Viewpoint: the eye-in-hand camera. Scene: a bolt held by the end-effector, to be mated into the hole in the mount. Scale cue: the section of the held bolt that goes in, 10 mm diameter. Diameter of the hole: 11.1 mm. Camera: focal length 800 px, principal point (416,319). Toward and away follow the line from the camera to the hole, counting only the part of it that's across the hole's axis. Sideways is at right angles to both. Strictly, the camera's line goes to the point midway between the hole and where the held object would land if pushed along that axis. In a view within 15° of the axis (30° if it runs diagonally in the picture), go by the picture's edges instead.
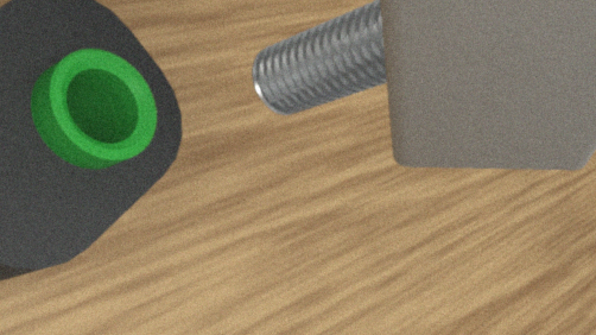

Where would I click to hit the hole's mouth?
(107,104)
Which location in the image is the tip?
(277,82)
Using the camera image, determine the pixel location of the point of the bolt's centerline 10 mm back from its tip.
(326,63)
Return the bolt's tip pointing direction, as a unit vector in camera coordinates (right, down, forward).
[-0.76, 0.05, 0.65]
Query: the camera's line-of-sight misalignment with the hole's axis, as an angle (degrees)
31.7
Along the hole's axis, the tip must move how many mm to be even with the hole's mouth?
21.4 mm
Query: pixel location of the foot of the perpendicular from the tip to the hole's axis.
(185,61)
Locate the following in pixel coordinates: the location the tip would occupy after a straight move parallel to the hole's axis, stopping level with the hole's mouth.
(195,118)
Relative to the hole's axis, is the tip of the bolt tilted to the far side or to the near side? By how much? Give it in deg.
1.4° to the near side
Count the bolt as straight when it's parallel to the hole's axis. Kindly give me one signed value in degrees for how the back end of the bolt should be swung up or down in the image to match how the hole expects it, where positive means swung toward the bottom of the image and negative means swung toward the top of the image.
-2.3°
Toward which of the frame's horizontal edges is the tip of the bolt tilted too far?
Toward the top edge
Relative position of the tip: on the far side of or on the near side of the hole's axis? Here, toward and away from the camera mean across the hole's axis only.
Far side
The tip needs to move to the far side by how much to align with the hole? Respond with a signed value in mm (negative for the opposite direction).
-12.8
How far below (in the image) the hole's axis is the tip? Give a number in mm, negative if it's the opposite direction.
7.4
